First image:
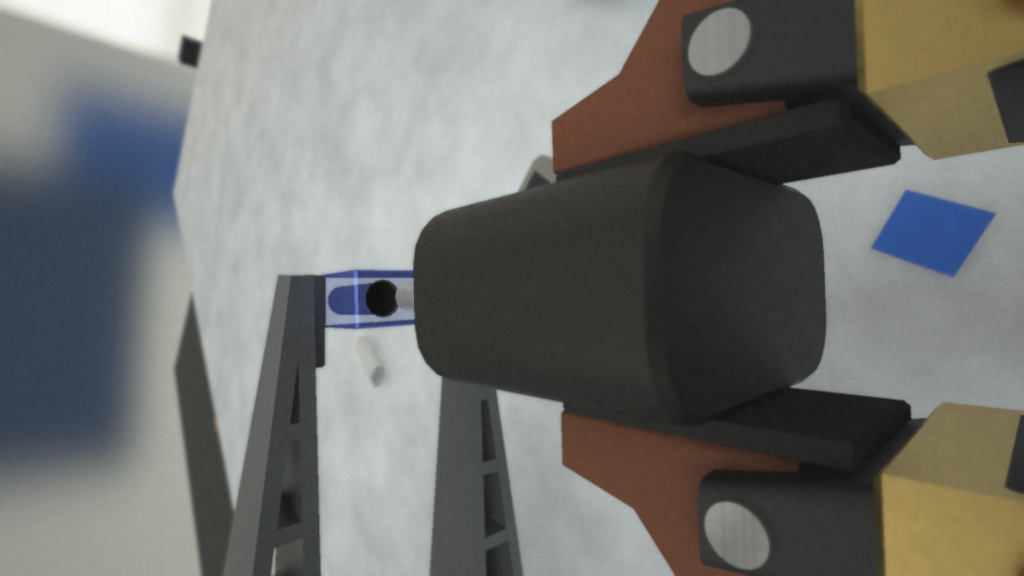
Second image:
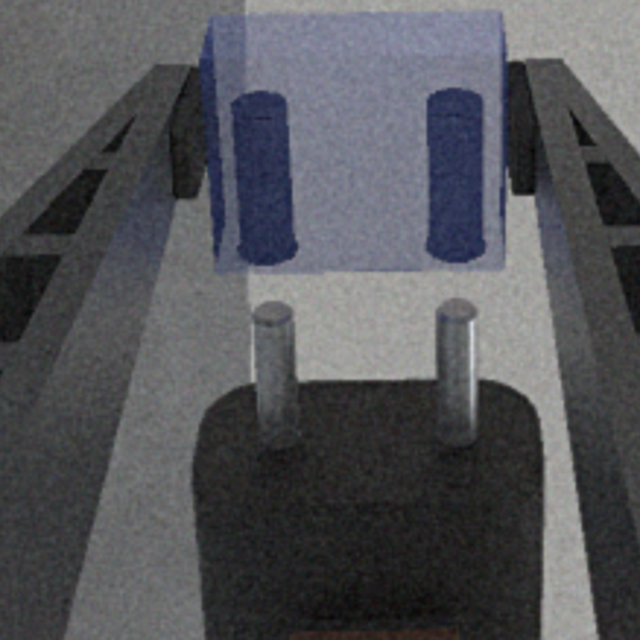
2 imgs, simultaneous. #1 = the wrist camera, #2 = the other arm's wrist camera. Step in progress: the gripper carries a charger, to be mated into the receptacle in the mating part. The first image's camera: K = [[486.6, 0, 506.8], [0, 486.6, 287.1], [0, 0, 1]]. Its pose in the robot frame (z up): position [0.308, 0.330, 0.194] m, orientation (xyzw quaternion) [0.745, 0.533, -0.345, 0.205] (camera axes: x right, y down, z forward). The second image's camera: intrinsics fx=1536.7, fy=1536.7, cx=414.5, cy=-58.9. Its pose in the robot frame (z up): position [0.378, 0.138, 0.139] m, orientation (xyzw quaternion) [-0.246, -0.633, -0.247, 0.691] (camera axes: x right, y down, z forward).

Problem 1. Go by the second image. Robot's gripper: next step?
It's lined up and straight, so slide it straight in.
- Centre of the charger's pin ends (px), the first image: (457, 295)
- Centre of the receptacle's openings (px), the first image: (432, 296)
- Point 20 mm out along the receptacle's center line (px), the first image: (507, 293)
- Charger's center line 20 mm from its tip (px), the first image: (544, 292)
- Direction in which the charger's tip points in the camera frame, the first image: [-0.67, 0.03, 0.75]
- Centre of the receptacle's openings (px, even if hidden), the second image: (361, 246)
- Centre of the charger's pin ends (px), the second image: (364, 308)
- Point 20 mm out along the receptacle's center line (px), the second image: (367, 405)
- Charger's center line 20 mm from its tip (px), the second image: (369, 463)
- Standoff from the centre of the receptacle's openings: 7.6 mm
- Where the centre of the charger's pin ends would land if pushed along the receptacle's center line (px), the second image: (362, 246)
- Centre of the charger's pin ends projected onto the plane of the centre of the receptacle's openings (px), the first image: (431, 296)
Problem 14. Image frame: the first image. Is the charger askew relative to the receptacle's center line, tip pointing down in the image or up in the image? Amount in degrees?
1° up
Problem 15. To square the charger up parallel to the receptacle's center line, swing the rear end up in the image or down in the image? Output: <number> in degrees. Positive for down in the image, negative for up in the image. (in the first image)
-1
